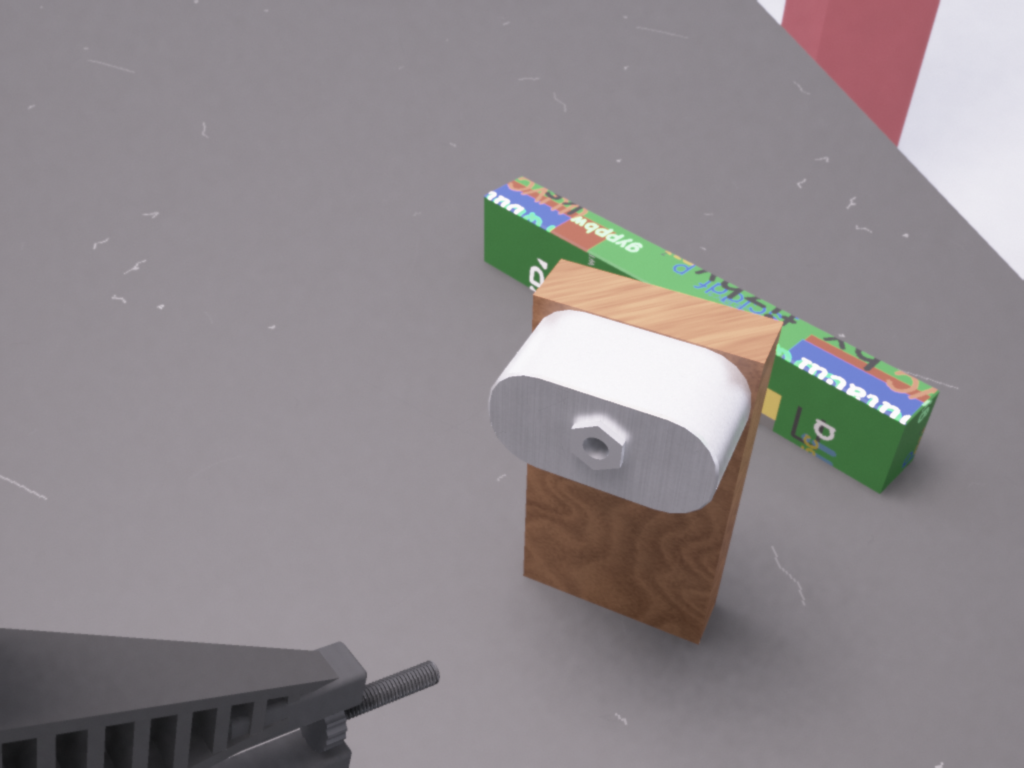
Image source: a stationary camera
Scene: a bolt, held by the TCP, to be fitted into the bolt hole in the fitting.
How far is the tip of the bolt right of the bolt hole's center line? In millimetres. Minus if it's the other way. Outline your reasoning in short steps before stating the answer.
Tip at (433, 672), bolt hole at (595, 448)
Gap along the axis ≈ 57.3 mm
Pushed straight in, it lands at (574, 444)
Its miss has a component of 20.2 px left
Scale that way ≈ 5.12 px/mm
Offset = 20.2 / 5.12 = 3.9 mm
Final answer: -3.9

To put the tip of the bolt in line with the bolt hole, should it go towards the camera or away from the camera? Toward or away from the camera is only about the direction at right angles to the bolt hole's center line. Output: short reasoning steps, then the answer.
Tip at (433, 672), bolt hole at (595, 448)
Gap along the axis ≈ 57.3 mm
Pushed straight in, it lands at (574, 444)
Its miss has a component of 7.7 px away from the camera
Scale that way ≈ 3.42 px/mm
Offset = 7.7 / 3.42 = 2.3 mm
Final answer: towards

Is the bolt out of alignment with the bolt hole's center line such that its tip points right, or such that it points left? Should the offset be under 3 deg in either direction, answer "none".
right

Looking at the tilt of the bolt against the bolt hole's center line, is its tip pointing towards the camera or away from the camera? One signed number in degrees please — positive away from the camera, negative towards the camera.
10
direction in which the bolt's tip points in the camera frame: [0.76, -0.14, 0.63]
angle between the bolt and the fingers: 0 deg
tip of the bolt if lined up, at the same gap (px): (457, 679)
